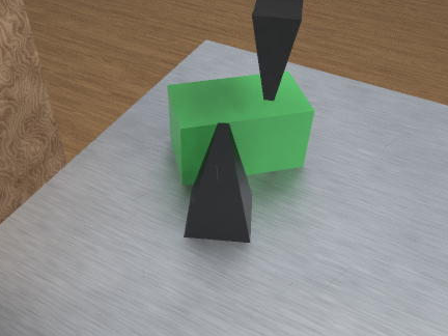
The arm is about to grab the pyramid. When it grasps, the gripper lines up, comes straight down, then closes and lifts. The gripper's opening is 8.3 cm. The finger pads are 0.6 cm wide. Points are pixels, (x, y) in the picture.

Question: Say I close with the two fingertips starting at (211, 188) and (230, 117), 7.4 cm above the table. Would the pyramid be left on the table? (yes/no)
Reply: no
